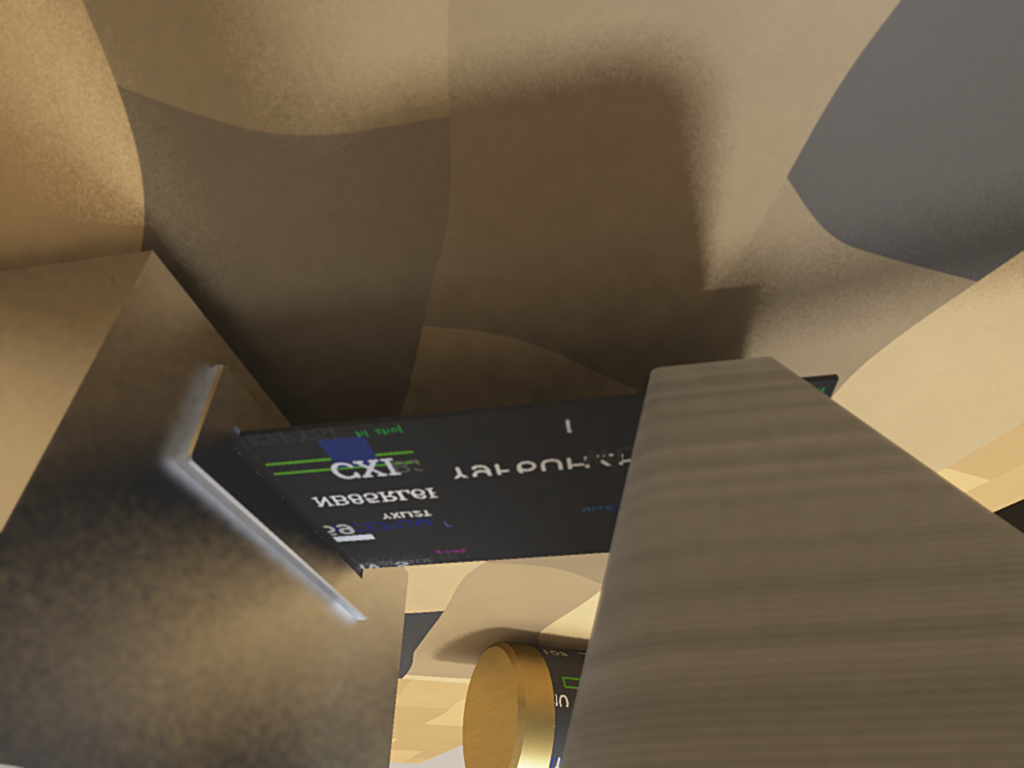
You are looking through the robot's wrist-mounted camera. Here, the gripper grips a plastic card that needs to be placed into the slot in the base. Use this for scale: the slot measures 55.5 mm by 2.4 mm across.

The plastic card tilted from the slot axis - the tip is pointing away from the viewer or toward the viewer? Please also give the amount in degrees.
toward, 0.1 degrees
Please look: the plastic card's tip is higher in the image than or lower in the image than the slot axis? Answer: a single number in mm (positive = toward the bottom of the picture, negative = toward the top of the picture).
-1
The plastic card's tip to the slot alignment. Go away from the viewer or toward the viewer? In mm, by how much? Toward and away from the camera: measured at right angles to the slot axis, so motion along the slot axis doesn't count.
0 mm
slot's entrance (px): (310, 516)
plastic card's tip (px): (311, 512)
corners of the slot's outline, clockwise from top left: (235, 428), (363, 566), (361, 576), (231, 442)
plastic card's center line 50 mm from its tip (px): (582, 491)
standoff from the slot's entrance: 0 mm
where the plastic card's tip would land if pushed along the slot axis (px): (310, 512)
